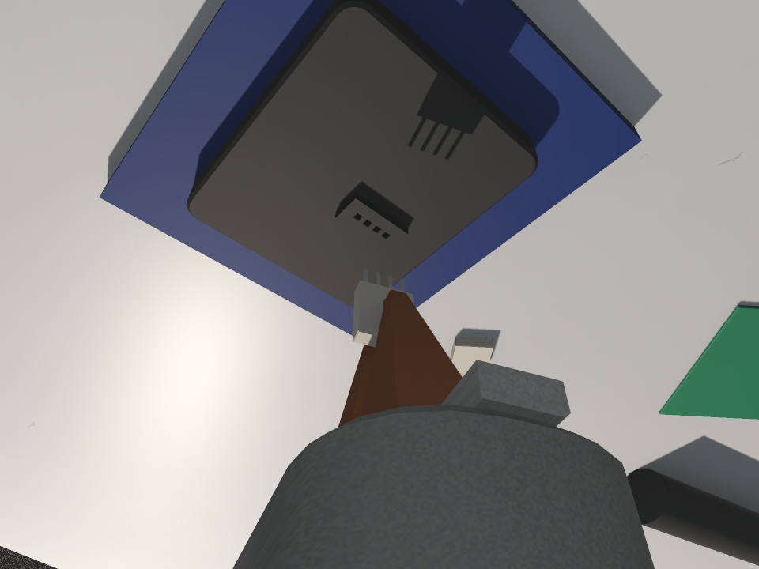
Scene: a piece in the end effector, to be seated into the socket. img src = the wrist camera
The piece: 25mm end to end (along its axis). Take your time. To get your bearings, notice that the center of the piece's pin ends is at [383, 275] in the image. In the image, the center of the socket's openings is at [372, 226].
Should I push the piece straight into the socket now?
Not yet. Tilt the piece's back end 2° farther from the camera, pivoting on its tip. Turn it 20° clockwise, as seen from its back end. Move the piece 3.6 mm left and 3.0 mm closer to the camera. Then guide it straight in.
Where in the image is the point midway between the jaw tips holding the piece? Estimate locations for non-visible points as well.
[387, 309]
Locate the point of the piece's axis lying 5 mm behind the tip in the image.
[383, 287]
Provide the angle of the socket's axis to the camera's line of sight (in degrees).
40
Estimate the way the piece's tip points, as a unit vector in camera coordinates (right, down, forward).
[0.00, -0.68, 0.73]
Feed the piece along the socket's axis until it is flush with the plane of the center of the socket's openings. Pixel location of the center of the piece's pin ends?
[384, 234]
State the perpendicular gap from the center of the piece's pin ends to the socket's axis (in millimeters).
4.7
